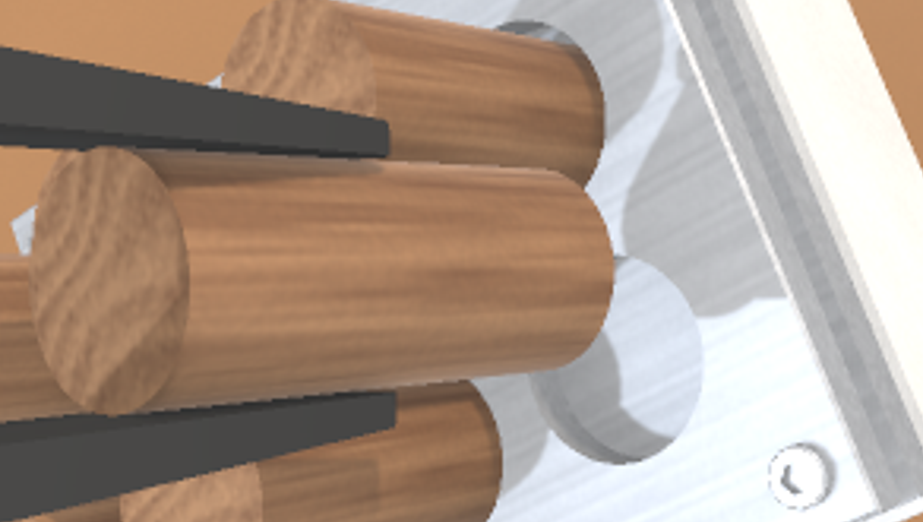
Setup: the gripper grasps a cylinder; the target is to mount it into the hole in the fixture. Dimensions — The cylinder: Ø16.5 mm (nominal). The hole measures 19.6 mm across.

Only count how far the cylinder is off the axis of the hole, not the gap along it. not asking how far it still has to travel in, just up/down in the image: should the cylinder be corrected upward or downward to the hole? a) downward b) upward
a
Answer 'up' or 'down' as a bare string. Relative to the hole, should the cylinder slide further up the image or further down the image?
down
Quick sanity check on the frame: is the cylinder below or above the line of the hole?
Above
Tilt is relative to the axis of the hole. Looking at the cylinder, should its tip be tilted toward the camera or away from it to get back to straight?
away
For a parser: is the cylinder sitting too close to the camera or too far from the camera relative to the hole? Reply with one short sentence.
It is too close to the camera.
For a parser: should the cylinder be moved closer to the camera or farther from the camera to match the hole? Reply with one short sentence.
It should be moved farther from the camera.
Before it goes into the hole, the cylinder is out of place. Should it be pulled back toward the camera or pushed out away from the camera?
Pushed out
